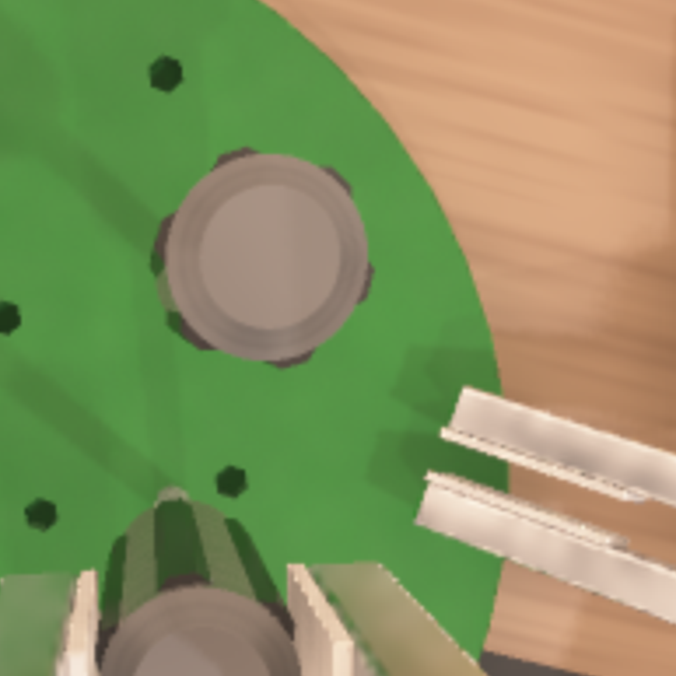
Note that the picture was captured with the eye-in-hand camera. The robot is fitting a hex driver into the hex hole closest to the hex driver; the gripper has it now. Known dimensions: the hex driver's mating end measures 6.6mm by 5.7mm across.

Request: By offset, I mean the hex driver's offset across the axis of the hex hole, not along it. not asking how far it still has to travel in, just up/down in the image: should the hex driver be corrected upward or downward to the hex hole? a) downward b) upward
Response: b
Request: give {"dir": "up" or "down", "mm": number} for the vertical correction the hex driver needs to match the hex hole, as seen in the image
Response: {"dir": "up", "mm": 3.6}
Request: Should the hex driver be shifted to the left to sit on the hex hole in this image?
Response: No
